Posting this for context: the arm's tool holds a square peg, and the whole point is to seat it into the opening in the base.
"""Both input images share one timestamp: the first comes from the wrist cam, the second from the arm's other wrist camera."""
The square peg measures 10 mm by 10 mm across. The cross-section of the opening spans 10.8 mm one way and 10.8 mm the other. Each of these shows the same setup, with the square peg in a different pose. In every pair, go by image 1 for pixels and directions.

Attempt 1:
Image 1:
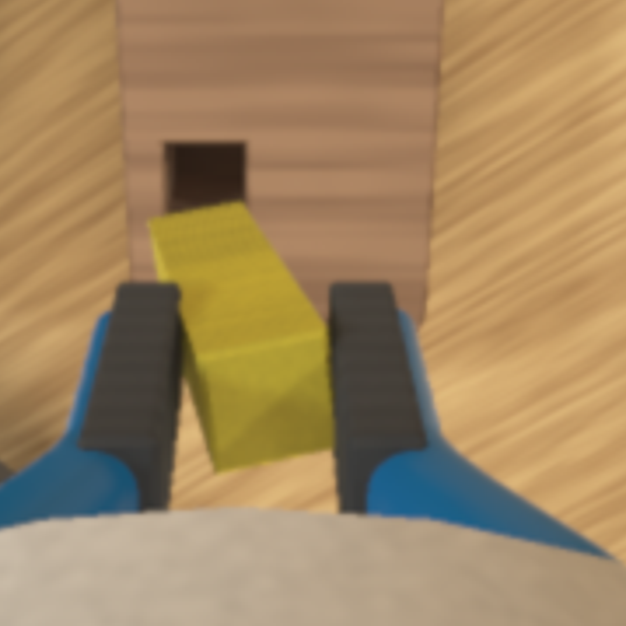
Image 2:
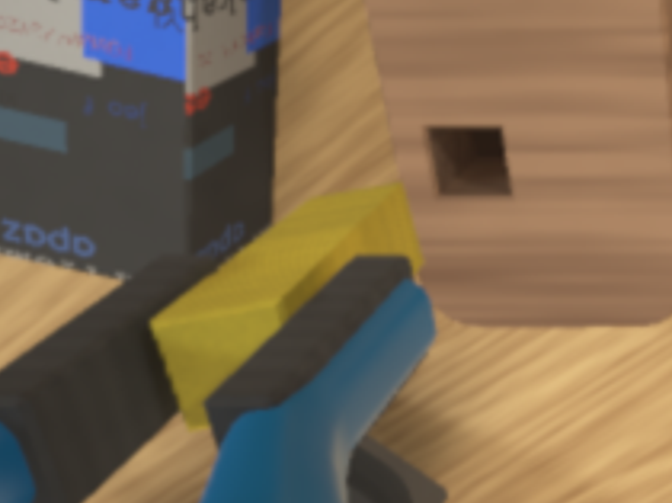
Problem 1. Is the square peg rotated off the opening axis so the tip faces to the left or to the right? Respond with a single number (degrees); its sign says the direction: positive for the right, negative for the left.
-9.8
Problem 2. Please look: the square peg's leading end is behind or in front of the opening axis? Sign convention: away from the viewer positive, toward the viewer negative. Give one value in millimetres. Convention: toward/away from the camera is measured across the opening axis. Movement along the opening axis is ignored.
-4.5
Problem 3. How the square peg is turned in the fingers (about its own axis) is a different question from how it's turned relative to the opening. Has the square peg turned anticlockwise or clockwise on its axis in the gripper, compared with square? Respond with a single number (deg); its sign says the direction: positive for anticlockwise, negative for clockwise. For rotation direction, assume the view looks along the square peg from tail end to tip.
7.8
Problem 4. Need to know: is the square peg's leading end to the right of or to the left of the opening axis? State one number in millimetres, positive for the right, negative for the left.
0.4
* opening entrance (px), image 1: (206,181)
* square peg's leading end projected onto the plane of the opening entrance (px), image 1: (213,149)
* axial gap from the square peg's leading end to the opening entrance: 31.0 mm

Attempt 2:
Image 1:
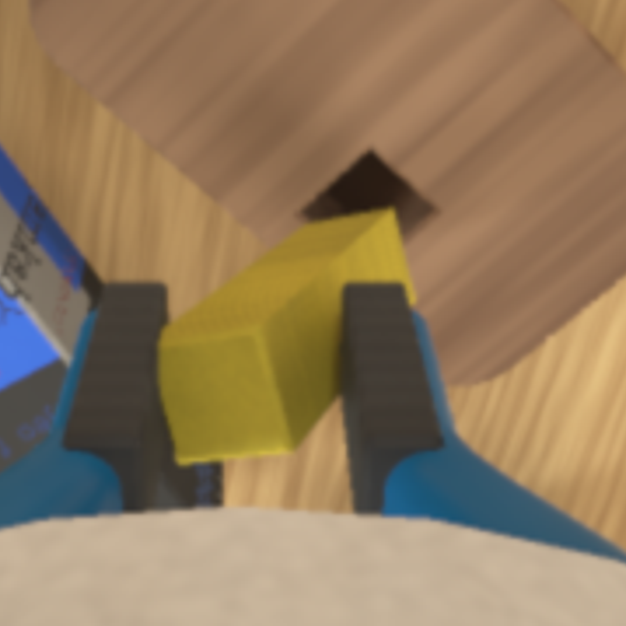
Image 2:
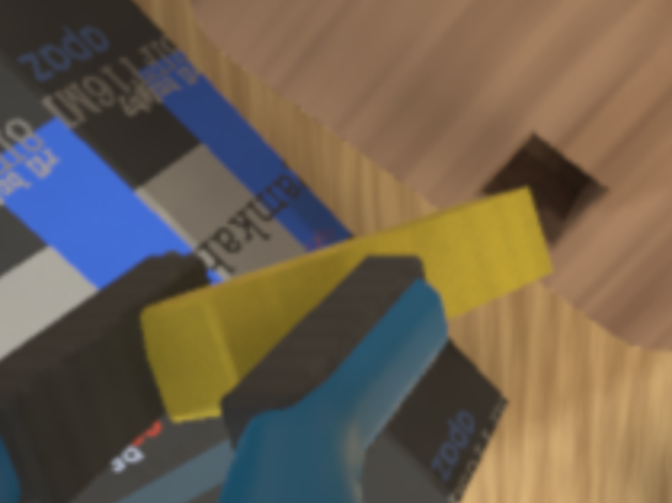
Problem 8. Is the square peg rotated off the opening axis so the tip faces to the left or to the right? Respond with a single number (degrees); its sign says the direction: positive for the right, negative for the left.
19.8
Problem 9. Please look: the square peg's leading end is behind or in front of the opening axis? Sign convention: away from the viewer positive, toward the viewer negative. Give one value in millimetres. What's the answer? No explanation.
1.1
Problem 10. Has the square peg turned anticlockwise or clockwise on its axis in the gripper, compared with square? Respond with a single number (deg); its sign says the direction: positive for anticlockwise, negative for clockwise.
15.8
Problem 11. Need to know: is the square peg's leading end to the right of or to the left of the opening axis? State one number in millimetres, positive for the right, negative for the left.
-2.1
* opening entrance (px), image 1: (368,213)
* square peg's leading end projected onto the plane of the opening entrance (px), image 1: (352,226)
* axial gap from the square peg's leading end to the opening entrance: 7.9 mm

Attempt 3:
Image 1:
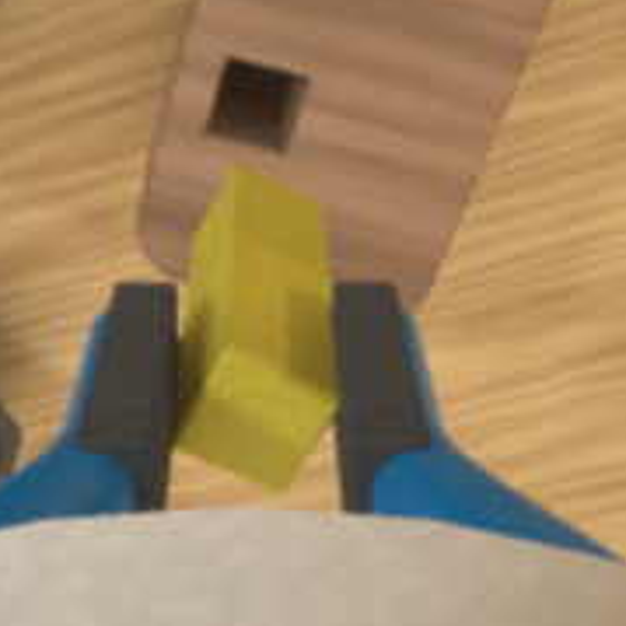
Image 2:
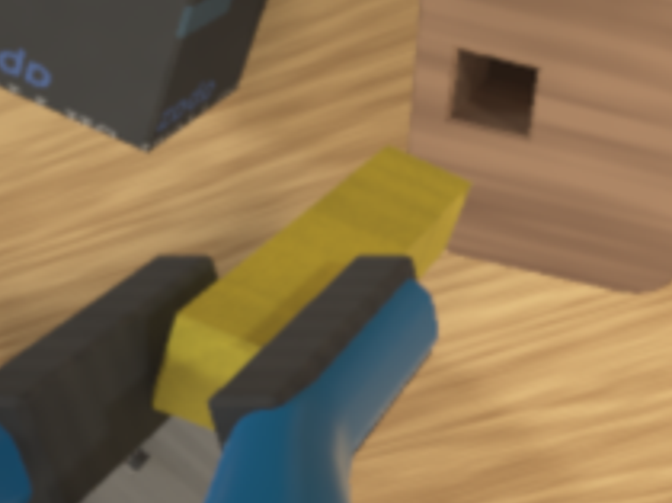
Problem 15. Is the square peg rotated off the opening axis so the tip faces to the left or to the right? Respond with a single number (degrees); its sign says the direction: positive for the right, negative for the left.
0.3
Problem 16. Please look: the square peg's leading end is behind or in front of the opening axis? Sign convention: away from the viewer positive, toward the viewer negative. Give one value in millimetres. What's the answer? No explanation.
1.6
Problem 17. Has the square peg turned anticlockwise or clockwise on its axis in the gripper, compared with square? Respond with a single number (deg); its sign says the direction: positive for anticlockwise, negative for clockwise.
-27.8
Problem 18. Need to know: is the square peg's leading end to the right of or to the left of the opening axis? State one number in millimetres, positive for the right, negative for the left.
-0.1
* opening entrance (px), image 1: (257,107)
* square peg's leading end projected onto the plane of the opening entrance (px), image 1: (256,118)
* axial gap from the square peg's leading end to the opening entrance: 26.0 mm

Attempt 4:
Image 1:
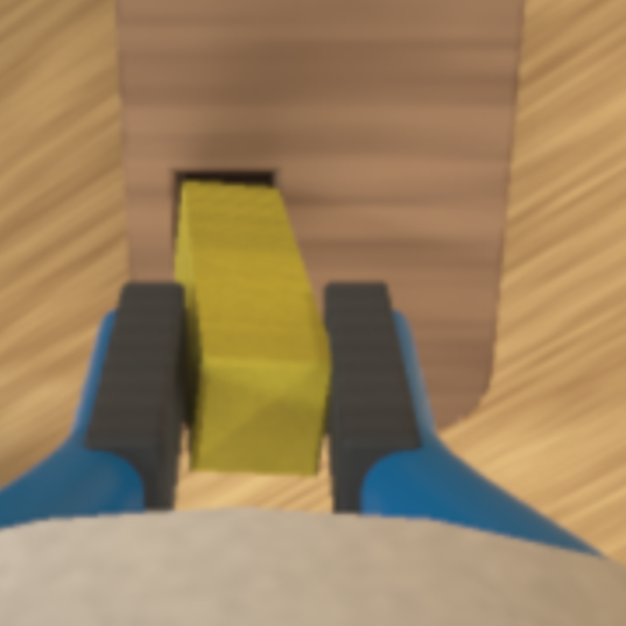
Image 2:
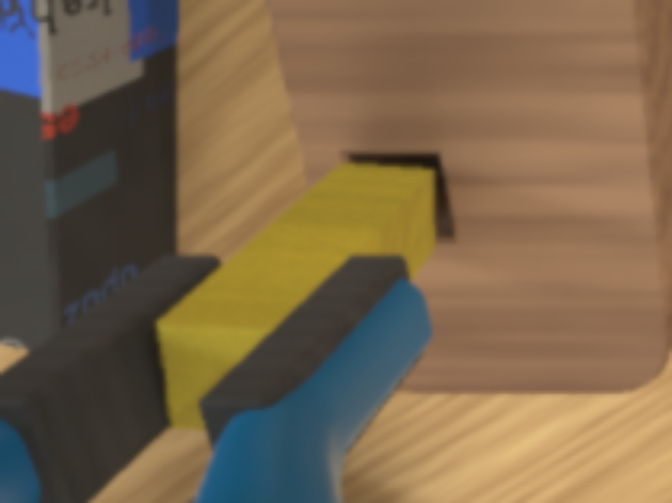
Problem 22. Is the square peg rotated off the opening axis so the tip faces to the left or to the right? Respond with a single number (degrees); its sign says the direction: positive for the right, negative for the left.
-5.8
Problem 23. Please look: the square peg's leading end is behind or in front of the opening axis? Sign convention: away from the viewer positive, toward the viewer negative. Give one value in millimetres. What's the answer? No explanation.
-0.2
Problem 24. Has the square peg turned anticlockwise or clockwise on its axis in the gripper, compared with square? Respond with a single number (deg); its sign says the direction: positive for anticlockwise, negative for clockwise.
-6.9
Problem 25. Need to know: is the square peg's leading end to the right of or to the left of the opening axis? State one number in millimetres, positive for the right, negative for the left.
0.0
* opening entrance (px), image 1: (226,219)
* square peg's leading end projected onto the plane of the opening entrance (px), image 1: (226,217)
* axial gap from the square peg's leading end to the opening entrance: 2.5 mm

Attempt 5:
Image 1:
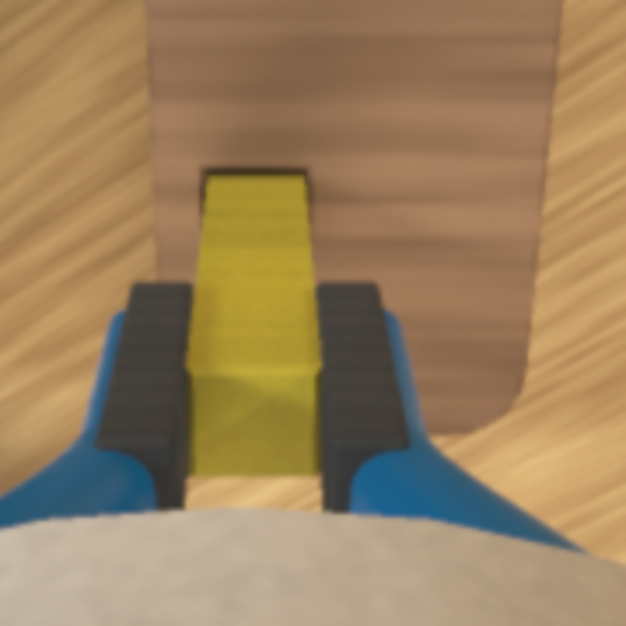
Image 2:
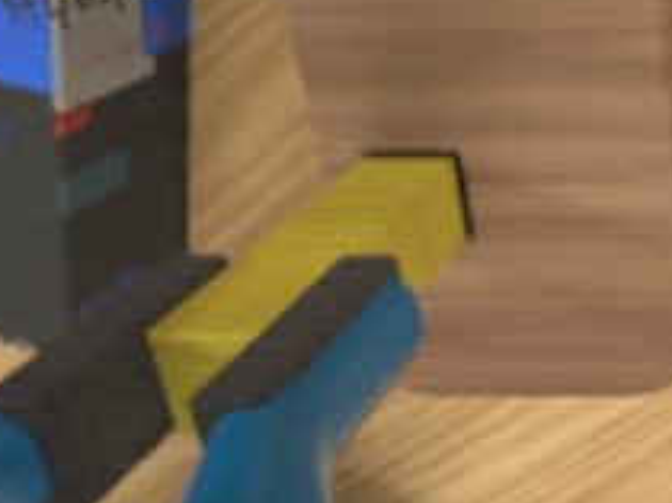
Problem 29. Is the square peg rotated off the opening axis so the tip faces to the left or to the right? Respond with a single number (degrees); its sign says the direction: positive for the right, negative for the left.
0.0
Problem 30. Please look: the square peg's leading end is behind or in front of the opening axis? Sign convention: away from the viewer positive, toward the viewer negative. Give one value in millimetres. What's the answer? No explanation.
0.0
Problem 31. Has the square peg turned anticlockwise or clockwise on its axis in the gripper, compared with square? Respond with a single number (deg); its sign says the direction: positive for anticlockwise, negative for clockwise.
0.0
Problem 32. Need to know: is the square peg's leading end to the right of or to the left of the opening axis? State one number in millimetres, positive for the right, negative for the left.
0.0
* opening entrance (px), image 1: (256,218)
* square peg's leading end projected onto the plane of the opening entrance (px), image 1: (256,218)
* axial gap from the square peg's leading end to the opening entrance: 0.1 mm
